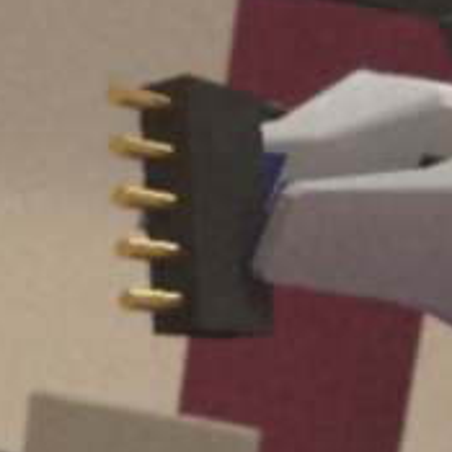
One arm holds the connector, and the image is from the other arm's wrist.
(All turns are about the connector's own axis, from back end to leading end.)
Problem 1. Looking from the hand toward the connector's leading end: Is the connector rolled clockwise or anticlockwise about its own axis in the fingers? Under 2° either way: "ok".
Clockwise
